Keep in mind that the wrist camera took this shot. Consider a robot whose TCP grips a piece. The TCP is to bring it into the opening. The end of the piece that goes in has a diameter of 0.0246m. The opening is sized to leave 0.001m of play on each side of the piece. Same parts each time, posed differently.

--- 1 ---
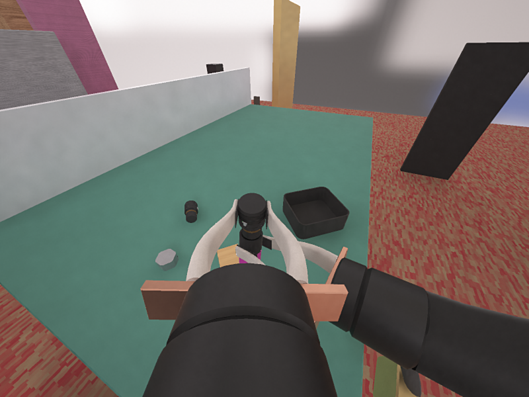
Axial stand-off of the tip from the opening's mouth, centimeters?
1.02 cm

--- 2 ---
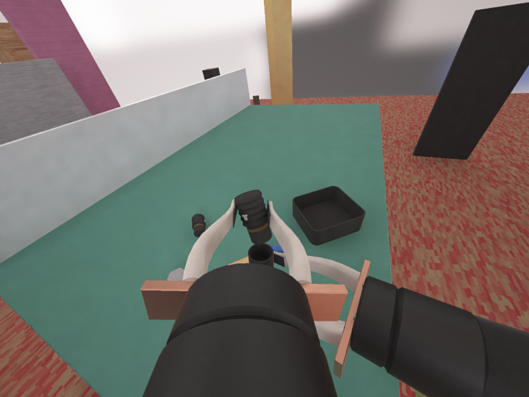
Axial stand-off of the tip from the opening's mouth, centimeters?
2.20 cm

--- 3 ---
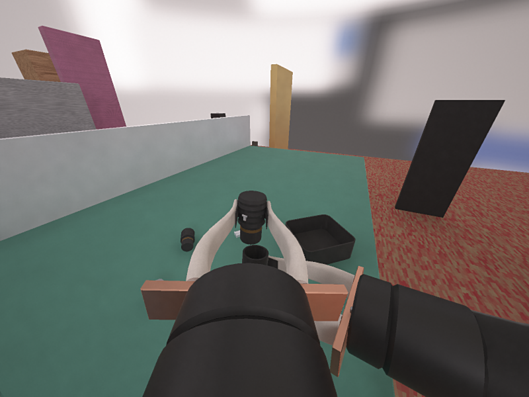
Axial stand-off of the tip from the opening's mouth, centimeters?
1.69 cm

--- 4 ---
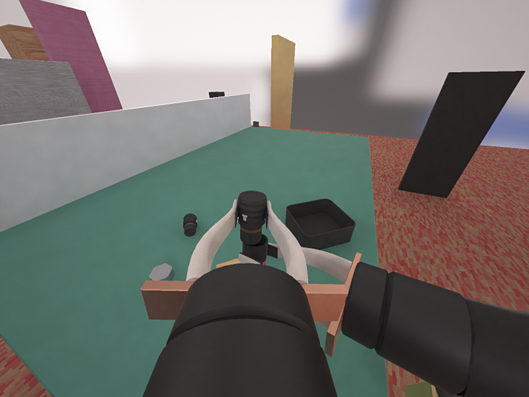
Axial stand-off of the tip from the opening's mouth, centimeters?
0.57 cm

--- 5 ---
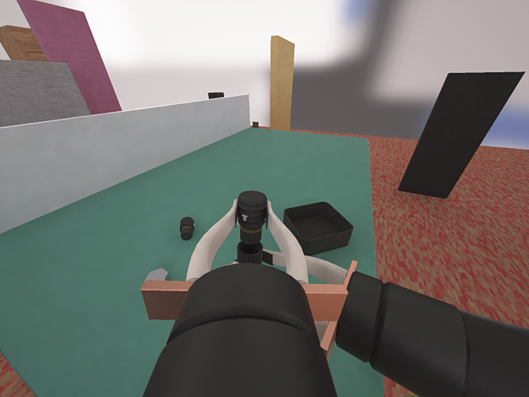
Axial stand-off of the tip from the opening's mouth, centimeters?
1.19 cm

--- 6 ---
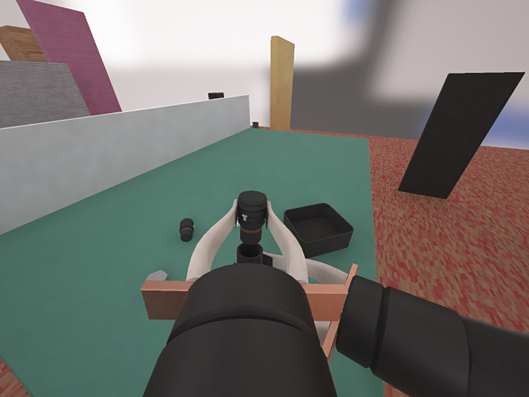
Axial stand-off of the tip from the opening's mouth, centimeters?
1.43 cm

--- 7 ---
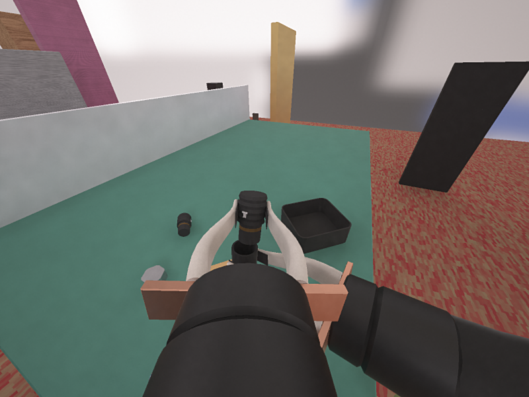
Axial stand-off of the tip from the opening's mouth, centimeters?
1.29 cm

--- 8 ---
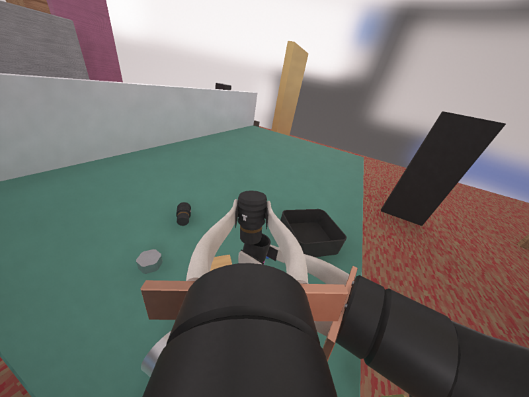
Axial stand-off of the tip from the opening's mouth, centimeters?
0.47 cm
